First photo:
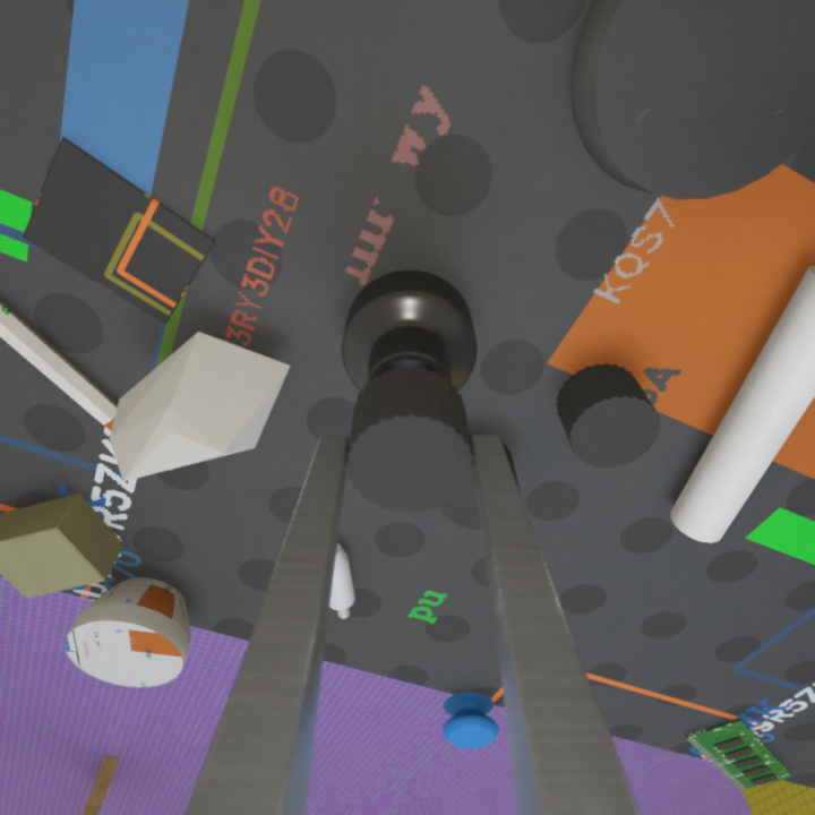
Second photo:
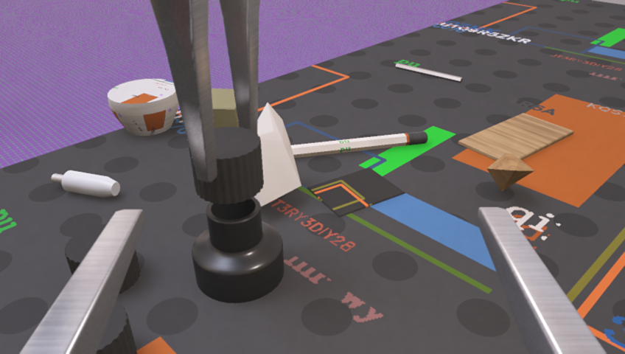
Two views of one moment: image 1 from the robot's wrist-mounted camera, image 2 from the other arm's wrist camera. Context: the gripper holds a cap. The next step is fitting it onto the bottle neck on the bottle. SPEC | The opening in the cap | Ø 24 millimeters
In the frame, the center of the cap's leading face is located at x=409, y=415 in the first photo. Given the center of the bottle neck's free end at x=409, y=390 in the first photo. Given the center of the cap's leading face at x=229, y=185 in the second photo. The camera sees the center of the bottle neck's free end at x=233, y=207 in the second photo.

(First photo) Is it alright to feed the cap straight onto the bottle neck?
Yes. It's lined up and straight, so slide it straight on.
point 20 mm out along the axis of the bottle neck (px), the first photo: x=408, y=436
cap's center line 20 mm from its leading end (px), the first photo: x=409, y=467
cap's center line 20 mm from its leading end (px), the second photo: x=224, y=141
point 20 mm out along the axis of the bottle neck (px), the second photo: x=228, y=165
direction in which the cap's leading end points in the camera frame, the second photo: [0.02, 0.85, 0.53]
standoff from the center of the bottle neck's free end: 10.8 mm
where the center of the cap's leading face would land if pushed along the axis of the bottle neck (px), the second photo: x=232, y=207
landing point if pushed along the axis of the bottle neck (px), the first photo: x=409, y=392
